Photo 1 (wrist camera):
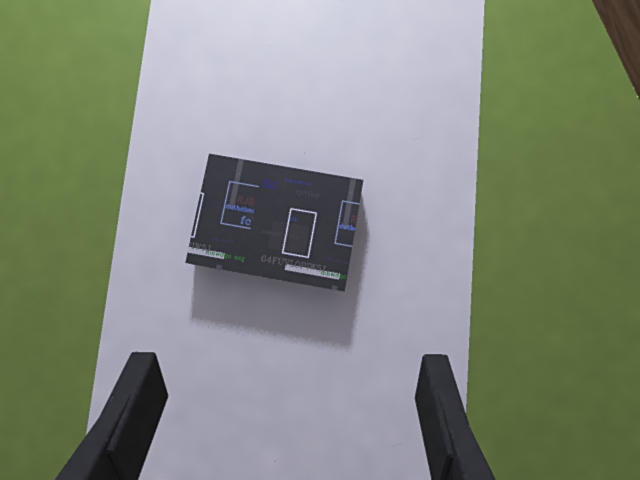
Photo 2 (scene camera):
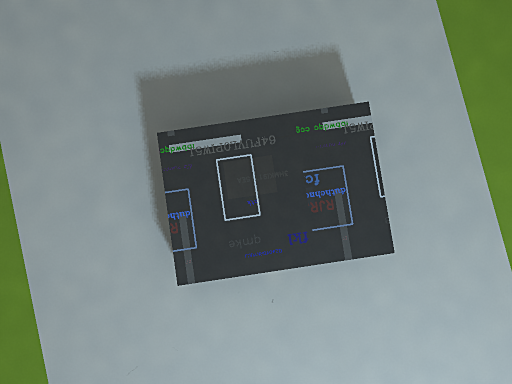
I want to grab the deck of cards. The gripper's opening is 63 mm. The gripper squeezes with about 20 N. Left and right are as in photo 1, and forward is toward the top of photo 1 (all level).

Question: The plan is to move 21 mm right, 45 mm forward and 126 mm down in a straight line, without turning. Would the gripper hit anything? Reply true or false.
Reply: false
